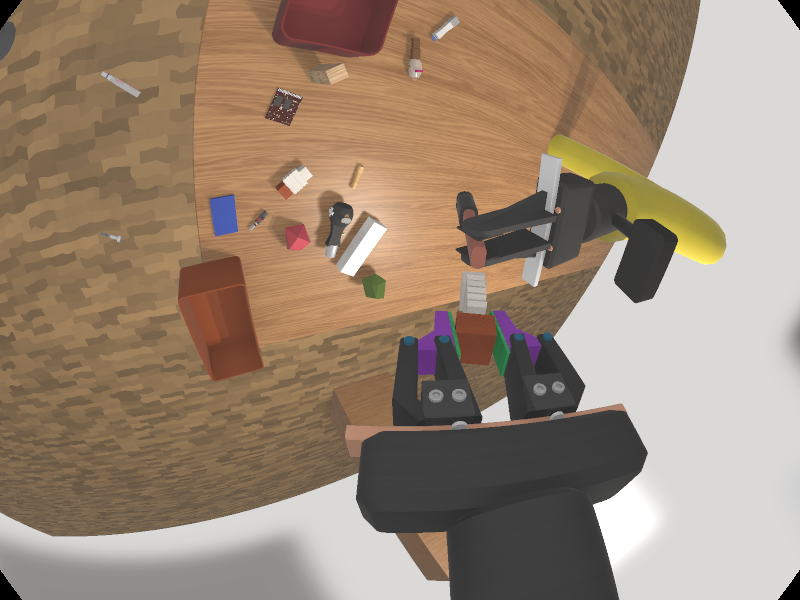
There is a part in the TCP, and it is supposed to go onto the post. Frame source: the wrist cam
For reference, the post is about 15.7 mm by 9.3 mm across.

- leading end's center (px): (472, 285)
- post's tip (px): (478, 258)
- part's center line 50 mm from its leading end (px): (473, 344)
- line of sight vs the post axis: 30°
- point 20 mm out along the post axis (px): (482, 275)
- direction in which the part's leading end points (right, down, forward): [0.17, -0.61, 0.78]
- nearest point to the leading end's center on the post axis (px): (480, 267)
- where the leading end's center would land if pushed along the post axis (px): (470, 275)
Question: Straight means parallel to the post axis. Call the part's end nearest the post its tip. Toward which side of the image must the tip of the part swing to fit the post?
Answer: Left
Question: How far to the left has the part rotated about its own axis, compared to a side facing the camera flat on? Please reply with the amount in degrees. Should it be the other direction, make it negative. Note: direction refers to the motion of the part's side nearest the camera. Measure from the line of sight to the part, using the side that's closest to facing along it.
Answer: -8
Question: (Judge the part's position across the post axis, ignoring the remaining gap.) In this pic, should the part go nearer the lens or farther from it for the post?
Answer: Nearer
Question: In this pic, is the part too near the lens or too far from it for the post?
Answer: Too far
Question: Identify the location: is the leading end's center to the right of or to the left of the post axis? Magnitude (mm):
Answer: left, 7 mm
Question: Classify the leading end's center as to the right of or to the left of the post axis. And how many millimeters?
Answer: left, 7 mm
